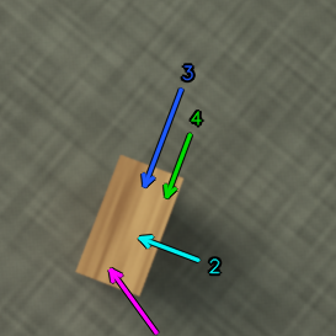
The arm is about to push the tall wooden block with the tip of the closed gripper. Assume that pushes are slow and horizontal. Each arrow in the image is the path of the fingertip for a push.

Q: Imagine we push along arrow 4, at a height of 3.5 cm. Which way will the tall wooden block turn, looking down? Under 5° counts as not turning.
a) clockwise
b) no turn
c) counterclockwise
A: a
